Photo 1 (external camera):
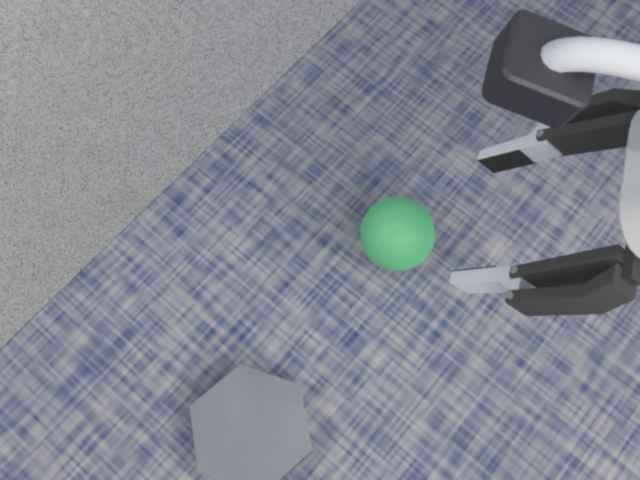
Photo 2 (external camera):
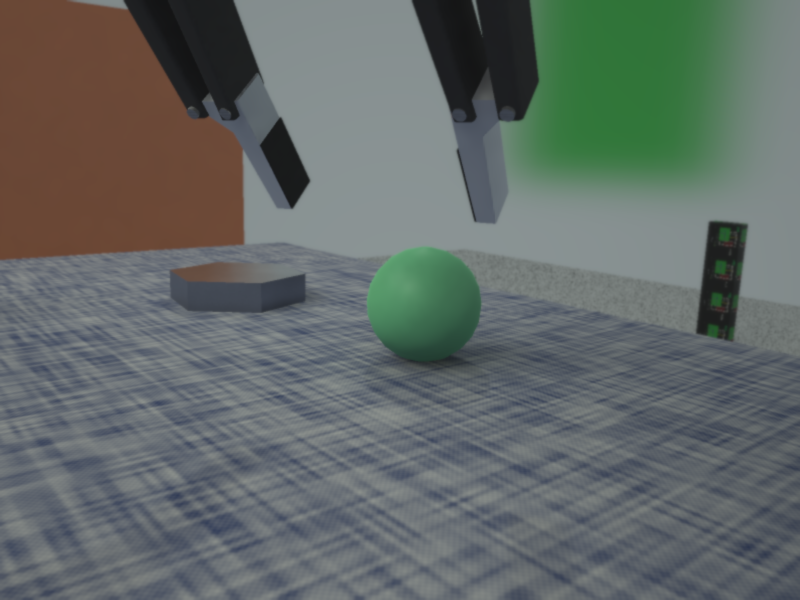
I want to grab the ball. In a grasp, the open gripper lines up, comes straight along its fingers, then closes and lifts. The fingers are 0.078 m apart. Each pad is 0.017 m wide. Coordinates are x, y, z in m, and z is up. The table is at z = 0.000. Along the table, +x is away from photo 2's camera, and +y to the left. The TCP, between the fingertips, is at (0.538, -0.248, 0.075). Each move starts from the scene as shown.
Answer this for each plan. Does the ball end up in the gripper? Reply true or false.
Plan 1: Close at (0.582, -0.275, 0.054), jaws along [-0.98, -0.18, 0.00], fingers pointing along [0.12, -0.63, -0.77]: false
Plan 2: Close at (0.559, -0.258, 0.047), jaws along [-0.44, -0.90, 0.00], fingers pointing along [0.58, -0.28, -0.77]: false
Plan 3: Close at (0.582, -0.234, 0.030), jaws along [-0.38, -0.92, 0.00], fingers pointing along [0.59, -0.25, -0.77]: false
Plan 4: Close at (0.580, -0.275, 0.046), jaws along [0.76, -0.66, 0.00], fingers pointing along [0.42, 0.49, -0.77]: false
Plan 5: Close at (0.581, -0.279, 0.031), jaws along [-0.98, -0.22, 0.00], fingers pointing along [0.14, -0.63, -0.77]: true
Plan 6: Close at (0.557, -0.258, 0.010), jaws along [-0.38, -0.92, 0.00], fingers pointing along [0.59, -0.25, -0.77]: false
